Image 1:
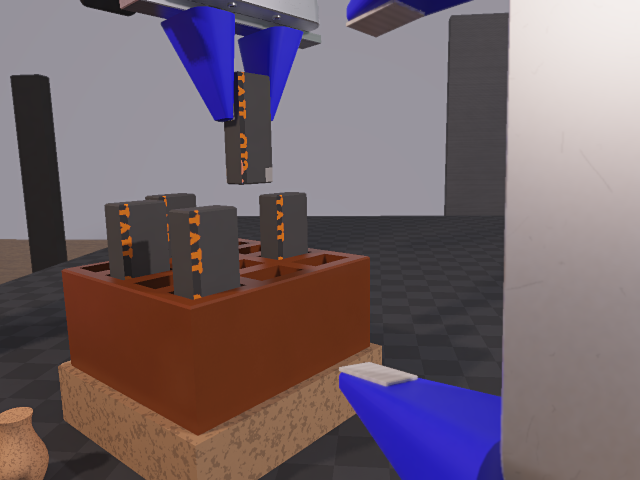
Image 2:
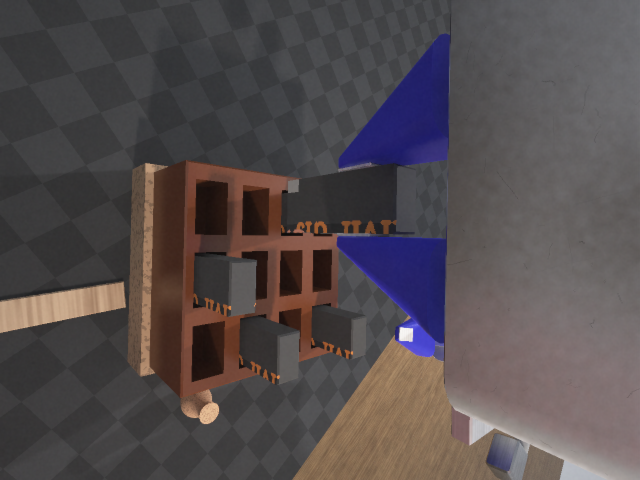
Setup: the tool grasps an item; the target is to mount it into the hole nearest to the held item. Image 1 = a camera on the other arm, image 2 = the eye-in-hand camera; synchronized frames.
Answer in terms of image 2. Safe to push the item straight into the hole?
Yes. It's lined up and straight, so guide it straight in.
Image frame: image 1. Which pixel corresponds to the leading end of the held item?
(250,183)
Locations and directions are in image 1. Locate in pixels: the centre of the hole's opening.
(253,249)
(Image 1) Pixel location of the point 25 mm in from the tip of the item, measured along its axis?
(248,141)
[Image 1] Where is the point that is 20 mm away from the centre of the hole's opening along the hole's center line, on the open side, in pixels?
(252,216)
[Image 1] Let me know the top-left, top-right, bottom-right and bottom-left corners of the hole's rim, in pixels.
(225,251), (260,244), (280,247), (245,254)
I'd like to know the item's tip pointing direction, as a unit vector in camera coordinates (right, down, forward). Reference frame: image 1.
[0.01, 0.99, 0.16]
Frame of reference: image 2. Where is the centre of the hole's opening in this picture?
(256,210)
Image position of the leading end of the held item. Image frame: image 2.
(297,207)
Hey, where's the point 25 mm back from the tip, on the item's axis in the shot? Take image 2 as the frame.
(332,205)
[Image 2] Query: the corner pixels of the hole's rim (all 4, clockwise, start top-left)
(243,184), (269,188), (268,235), (241,235)
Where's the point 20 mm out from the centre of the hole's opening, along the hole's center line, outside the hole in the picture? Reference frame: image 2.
(275,209)
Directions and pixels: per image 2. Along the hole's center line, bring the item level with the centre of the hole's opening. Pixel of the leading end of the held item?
(255,210)
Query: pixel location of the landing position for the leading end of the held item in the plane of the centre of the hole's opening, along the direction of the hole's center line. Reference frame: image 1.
(252,249)
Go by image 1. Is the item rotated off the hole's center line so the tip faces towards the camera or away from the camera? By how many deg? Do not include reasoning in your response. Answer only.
0°
